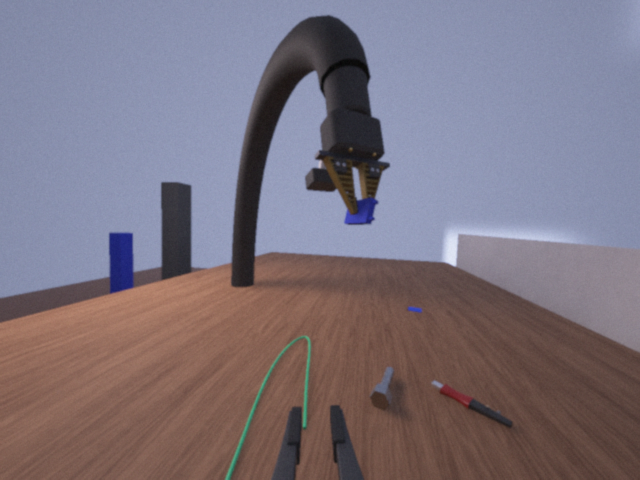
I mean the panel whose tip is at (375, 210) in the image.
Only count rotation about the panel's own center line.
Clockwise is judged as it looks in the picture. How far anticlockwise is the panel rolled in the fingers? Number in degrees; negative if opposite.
-14

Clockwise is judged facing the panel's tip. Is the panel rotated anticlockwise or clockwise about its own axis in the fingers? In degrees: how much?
Clockwise, 14 degrees

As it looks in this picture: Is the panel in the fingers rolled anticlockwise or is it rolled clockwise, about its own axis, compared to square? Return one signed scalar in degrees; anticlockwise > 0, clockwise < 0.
-14
